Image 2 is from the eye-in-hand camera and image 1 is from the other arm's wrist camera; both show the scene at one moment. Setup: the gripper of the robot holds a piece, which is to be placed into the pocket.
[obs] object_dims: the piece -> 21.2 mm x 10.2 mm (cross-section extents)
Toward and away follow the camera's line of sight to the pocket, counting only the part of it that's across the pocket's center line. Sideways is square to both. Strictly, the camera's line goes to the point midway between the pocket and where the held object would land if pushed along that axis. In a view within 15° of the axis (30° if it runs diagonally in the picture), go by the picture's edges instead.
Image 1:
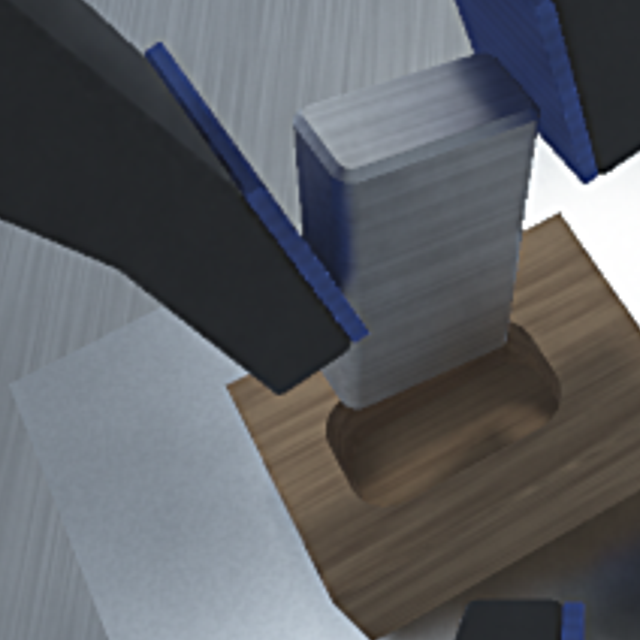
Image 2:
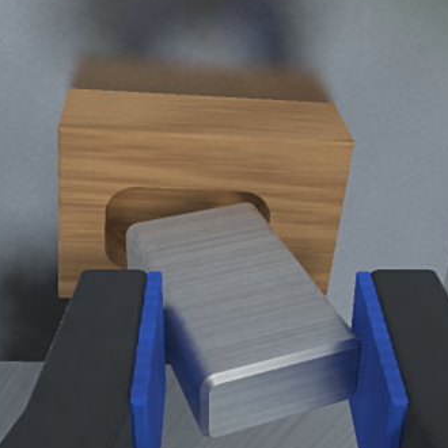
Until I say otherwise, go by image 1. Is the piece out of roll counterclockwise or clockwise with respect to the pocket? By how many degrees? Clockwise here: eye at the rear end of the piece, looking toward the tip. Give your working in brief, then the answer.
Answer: Across its tip, its midline runs from [334, 382] to [483, 318]
Matched to the pocket, that would run from [331, 376] to [487, 323]
So it's rolled about 5° counterclockwise
So: Counterclockwise, 5°
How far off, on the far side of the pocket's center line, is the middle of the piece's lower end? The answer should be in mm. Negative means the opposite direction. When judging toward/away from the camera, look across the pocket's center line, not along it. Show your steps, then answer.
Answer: Image 1: tip at [411, 349], pocket at [443, 410]
Image 2: tip at [190, 237], pocket at [187, 232]
Let g be the gap along the axis, d the offset away from image 1's camera, and s the offset to the right in image 1
s ≈ -0.3 mm
In image 1 it looks 7.9 mm out along the axis: 0.49 g + 0.87 d = 7.9
In image 2 it looks 0.8 mm out along the axis: 0.53 g - 0.83 d + 0.16 s = 0.8
Solving: g = 8.4 mm, d = 4.3 mm
So: +4.3
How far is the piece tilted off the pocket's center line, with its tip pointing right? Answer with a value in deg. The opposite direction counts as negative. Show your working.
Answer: Tip at [411, 349]
30 mm back along its center line: [418, 154]
If it were straight, that would be at [332, 187]
The difference has a component of 92.3 px right
At about 10.83 px/mm, that's 92.3 / 10.83 = 8.5 mm
Its rear end leans asin(8.5 / 30) = 16° that way, so its tip points left
So: -16
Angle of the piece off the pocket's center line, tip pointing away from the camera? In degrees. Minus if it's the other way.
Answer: -1
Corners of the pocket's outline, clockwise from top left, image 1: [311, 413], [512, 306], [577, 407], [369, 522]
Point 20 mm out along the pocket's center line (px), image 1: [402, 324]
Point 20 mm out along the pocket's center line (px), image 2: [191, 304]
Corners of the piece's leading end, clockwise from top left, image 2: [129, 226], [248, 203], [247, 247], [132, 271]
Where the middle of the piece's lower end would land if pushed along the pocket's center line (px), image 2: [189, 210]
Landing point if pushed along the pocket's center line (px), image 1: [428, 383]
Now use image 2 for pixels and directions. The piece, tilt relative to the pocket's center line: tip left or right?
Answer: Left
